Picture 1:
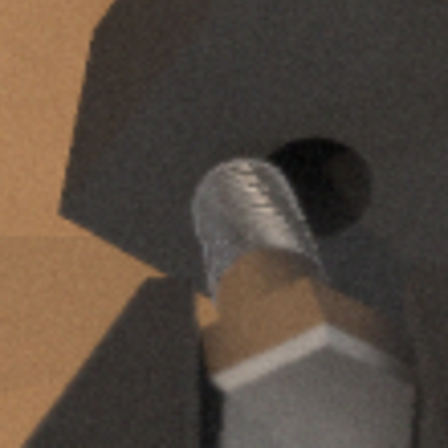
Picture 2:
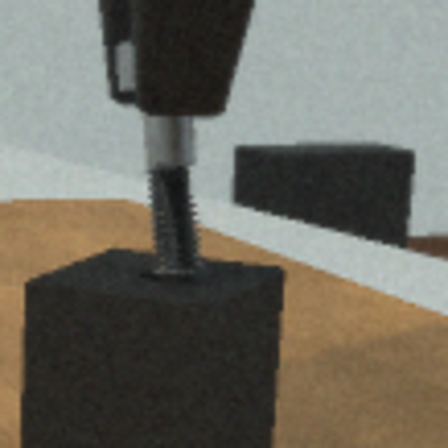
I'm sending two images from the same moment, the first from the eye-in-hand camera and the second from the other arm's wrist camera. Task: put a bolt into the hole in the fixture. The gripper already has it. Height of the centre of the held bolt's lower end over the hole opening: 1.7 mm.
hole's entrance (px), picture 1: (313, 188)
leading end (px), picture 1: (242, 203)
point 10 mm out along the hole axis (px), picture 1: (320, 253)
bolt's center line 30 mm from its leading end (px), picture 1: (302, 391)
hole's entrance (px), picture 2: (168, 277)
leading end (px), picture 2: (178, 273)
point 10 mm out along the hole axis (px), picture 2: (171, 213)
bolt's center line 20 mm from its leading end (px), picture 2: (169, 142)
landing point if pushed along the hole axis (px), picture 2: (178, 283)
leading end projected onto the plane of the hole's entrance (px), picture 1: (242, 192)
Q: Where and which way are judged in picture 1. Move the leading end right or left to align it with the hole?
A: right
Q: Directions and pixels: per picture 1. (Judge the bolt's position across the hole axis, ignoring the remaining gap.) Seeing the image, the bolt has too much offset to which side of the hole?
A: The left
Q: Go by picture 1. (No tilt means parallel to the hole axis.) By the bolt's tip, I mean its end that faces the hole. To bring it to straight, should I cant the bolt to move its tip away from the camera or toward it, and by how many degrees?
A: Tip toward the camera, 5°
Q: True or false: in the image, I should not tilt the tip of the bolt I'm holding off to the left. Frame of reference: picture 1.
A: True
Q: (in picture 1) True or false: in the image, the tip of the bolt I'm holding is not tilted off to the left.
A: False
